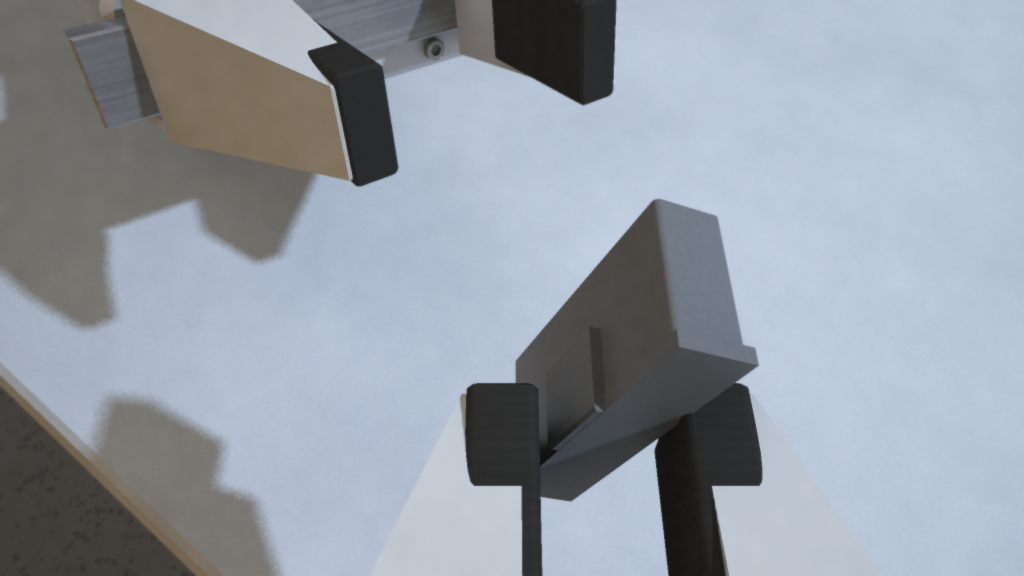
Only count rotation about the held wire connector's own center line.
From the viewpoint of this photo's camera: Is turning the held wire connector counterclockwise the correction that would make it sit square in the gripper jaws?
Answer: yes
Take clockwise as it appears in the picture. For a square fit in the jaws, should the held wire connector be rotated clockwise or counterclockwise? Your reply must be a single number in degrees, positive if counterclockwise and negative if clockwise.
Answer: 23
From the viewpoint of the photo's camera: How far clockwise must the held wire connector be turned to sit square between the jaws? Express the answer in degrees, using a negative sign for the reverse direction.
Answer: -23
